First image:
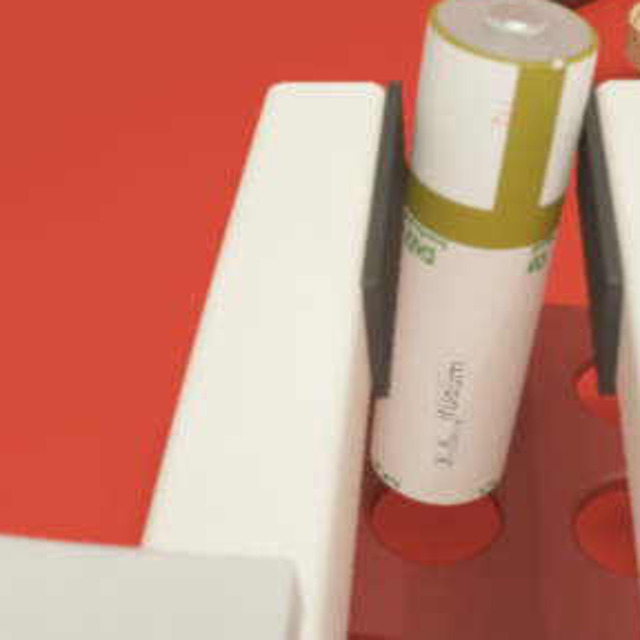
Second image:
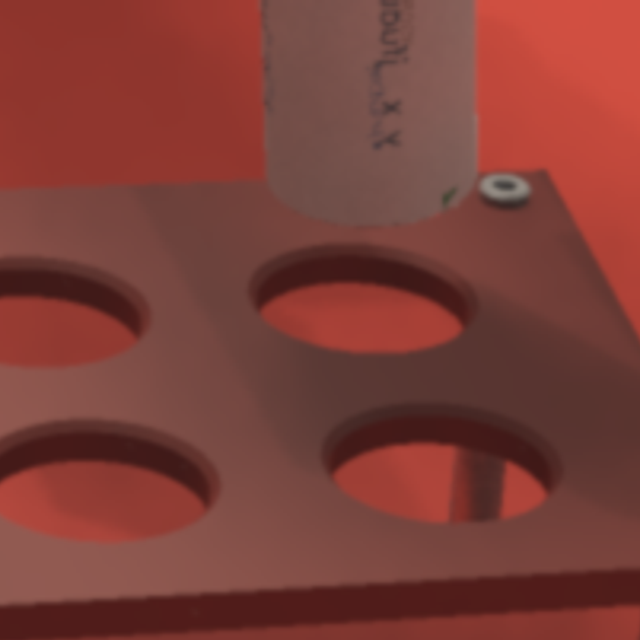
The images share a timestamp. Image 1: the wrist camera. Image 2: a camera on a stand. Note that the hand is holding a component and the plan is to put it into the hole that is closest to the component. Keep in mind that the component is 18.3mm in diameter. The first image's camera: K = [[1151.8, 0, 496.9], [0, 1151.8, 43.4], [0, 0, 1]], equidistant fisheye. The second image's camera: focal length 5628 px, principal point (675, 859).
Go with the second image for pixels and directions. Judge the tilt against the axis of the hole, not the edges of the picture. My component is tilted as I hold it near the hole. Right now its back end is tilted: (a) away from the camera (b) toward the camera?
b

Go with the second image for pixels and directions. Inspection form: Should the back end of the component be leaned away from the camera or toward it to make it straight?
The back end should be leaned 4° away from the camera.

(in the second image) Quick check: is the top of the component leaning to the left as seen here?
Yes.

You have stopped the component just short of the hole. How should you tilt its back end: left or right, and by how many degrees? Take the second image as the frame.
Right, 5°

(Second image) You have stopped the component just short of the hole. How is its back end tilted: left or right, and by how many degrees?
Left, 5°
